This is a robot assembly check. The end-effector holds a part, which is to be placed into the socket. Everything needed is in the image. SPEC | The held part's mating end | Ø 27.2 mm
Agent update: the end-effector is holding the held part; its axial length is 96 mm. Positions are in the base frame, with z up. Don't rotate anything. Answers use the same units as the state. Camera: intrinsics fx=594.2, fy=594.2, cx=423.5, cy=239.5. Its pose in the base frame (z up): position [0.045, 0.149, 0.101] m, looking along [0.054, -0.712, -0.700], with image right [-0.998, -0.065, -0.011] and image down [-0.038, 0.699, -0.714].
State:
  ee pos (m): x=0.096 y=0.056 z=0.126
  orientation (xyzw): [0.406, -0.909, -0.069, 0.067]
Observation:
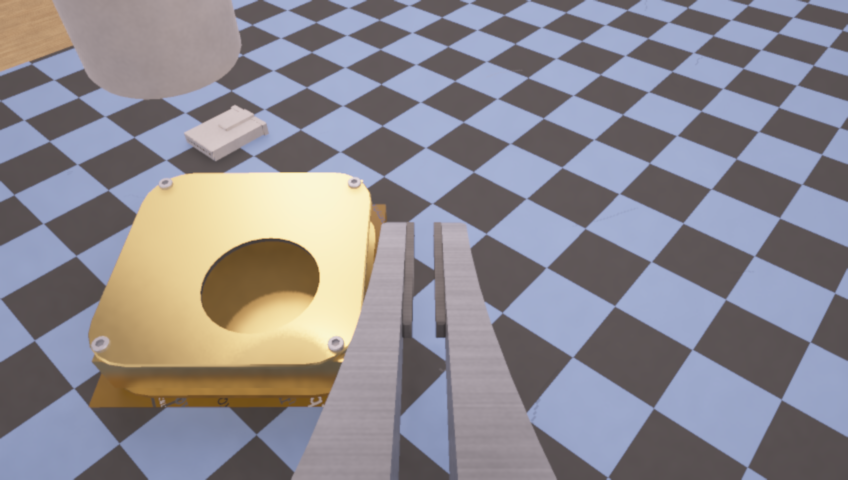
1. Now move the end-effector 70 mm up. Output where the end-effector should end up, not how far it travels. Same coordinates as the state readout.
x=0.096 y=0.056 z=0.196
